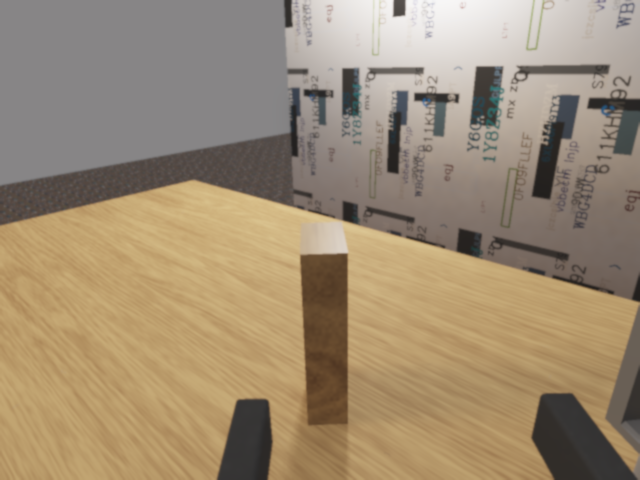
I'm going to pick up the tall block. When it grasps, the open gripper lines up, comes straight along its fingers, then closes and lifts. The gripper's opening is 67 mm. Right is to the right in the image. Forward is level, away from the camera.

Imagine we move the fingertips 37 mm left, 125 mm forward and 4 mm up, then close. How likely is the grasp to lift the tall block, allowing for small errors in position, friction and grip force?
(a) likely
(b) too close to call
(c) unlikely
b
